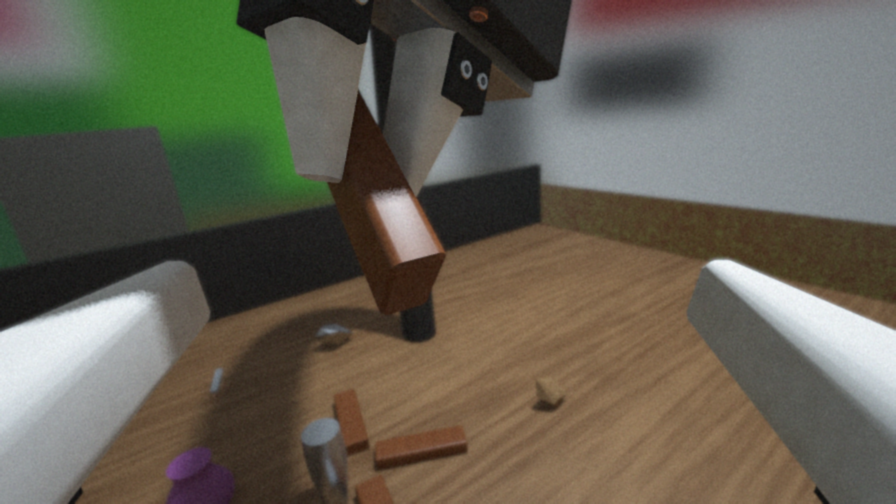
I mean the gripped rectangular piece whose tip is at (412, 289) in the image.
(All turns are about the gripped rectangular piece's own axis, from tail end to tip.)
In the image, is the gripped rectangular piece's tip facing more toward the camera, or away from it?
toward

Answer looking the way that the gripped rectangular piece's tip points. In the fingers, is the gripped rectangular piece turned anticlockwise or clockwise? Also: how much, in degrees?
31° clockwise

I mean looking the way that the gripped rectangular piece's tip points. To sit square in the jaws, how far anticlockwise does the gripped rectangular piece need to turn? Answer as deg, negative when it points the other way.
31
